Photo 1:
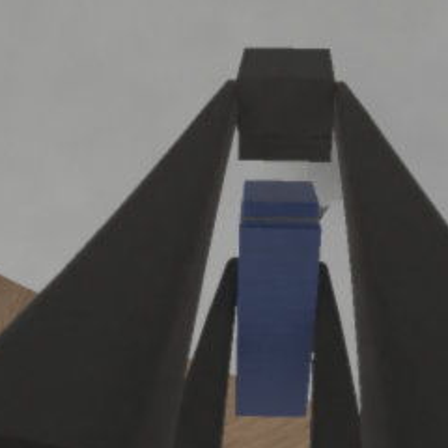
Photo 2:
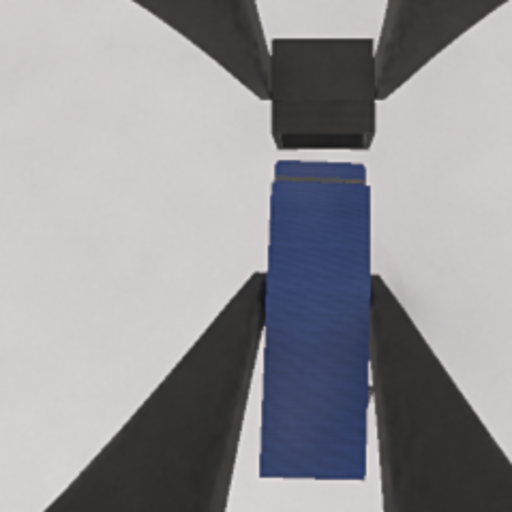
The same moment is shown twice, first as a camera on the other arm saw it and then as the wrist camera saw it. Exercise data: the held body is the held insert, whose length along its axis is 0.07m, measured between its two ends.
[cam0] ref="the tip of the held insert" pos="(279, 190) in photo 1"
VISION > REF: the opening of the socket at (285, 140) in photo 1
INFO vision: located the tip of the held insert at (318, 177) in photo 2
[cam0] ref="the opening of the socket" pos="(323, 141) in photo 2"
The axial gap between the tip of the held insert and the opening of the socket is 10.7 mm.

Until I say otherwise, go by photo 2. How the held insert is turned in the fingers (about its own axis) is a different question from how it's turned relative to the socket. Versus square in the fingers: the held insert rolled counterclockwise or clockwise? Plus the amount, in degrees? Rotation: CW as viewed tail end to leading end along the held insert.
3 deg clockwise
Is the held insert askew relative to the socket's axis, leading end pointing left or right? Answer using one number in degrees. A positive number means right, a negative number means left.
1
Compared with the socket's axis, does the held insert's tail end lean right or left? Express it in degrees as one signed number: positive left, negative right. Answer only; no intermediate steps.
1
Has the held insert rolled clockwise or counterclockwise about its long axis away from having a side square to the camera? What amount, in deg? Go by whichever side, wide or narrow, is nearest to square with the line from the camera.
3 deg clockwise
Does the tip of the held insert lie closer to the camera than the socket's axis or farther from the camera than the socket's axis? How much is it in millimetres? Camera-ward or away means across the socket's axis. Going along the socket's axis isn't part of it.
10.3 mm closer
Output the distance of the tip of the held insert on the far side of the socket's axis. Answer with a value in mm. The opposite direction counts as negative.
-10.3
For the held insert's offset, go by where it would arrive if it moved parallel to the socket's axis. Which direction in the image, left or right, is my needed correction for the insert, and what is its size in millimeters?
Right, 1.2 mm
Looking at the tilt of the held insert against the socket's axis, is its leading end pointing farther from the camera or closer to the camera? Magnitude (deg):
14 deg farther
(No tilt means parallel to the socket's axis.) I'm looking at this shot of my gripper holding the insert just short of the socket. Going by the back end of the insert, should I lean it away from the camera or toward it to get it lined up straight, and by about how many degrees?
Away from the camera, 14°
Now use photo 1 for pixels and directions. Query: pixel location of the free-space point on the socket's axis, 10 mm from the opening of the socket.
(285, 170)
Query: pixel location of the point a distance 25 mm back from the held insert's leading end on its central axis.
(276, 270)
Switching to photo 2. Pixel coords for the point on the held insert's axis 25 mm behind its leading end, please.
(316, 277)
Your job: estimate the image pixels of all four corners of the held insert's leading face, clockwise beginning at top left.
(276, 159), (364, 163), (355, 192), (277, 189)
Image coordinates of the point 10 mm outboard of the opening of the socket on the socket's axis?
(323, 179)
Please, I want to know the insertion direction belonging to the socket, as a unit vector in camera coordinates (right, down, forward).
[0.00, -1.00, -0.06]
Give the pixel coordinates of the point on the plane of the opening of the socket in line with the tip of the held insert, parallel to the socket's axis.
(318, 133)
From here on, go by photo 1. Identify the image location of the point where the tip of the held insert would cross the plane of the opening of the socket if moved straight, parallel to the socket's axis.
(280, 157)
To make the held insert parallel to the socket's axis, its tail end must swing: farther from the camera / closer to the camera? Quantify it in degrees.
14 deg farther
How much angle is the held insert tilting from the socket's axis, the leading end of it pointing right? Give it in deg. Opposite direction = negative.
1
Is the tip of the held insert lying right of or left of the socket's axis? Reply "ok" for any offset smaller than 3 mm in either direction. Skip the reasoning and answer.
ok
